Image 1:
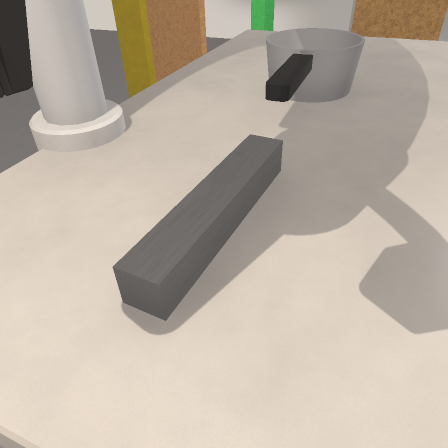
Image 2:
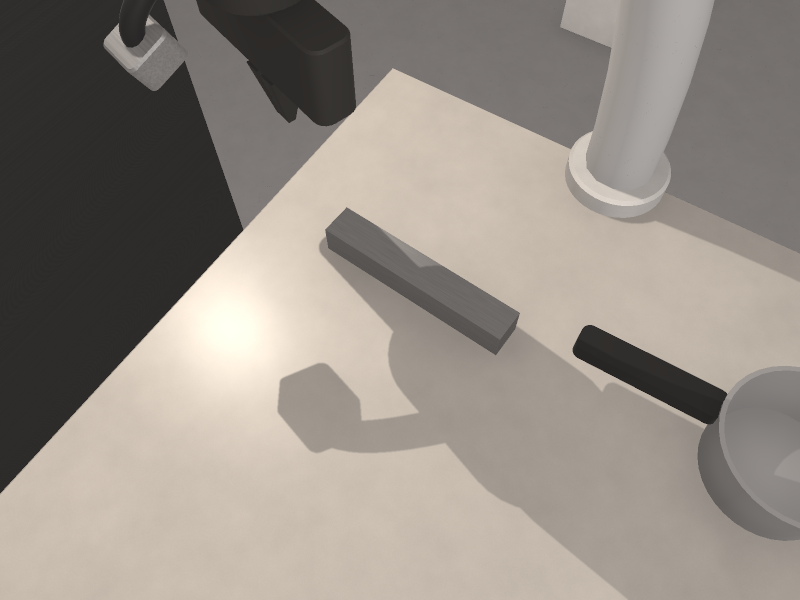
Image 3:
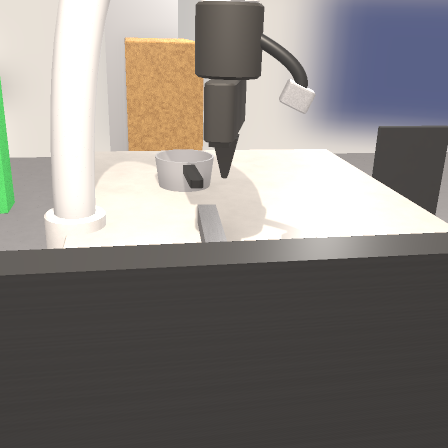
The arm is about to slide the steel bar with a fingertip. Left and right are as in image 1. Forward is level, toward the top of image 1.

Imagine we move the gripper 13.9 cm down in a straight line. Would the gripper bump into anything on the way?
Yes
